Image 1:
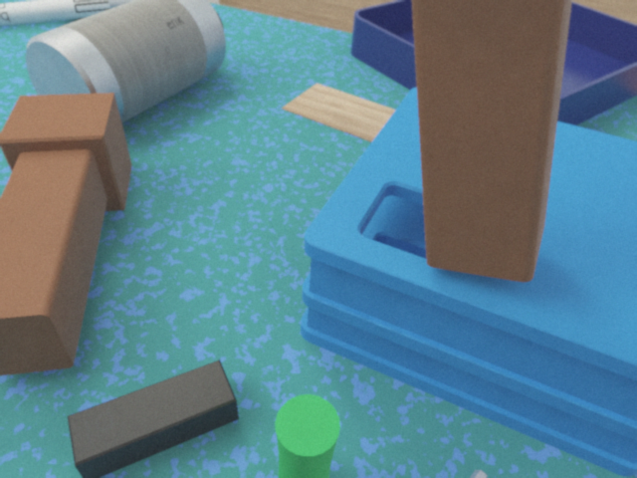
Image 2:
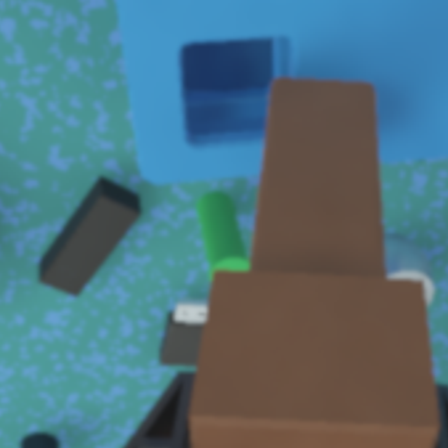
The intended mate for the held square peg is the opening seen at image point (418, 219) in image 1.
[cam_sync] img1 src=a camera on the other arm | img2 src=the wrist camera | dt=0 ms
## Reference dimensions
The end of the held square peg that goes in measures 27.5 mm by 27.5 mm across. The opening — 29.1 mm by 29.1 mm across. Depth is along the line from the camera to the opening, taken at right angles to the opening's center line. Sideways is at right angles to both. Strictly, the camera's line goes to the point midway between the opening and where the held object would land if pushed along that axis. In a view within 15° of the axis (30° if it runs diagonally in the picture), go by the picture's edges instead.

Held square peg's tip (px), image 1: [486, 242]
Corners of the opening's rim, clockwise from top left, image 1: [389, 180], [474, 207], [451, 265], [357, 232]
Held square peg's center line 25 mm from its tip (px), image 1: [489, 164]
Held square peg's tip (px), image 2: [321, 126]
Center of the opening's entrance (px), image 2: [239, 94]
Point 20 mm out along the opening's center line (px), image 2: [252, 135]
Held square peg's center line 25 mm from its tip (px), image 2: [319, 179]
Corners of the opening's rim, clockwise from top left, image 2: [180, 45], [294, 38], [291, 138], [188, 147]
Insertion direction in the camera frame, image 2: [-0.22, -0.73, 0.65]
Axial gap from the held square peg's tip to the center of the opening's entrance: 6.2 mm
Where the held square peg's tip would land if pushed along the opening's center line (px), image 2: [315, 114]
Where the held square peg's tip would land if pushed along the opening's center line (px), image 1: [480, 258]
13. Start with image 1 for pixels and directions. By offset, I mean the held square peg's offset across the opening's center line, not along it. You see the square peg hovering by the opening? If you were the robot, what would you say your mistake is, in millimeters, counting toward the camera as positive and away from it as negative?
+9.0 mm
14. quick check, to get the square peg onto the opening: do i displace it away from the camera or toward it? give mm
away from the camera, 9.0 mm
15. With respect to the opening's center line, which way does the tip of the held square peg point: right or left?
Right
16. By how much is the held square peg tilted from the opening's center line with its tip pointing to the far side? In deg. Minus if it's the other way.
-1.4
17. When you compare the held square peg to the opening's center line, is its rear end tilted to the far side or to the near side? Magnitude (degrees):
Far side, 1.4°
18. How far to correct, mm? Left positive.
20.7 mm
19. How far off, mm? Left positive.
-20.7 mm
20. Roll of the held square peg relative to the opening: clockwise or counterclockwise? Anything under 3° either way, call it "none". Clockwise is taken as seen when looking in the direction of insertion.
none
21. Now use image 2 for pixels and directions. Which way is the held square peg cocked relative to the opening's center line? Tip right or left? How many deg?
Right, 13.3°
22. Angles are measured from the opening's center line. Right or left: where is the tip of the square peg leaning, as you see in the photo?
right
